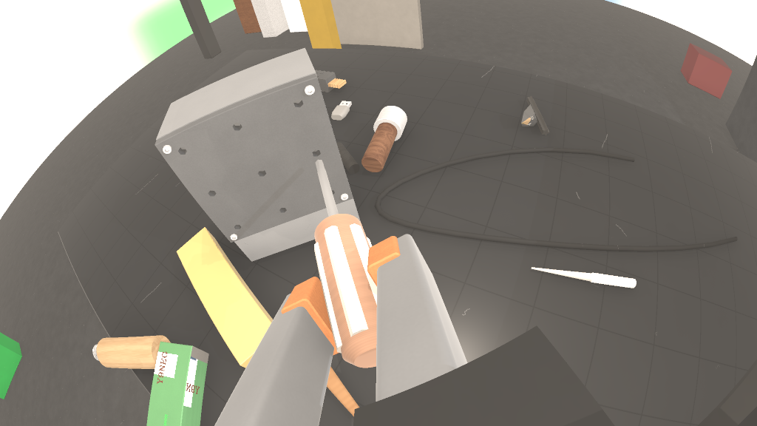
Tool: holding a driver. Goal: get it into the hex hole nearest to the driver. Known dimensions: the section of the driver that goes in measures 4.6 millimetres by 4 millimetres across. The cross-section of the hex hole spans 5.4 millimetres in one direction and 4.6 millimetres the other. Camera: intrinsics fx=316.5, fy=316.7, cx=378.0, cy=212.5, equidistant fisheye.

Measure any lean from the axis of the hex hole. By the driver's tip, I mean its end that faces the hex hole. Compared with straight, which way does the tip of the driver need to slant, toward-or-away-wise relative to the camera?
Toward the camera
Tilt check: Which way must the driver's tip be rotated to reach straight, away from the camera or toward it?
The tip must be rotated 9° toward the camera.
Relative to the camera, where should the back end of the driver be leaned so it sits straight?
Away from the camera
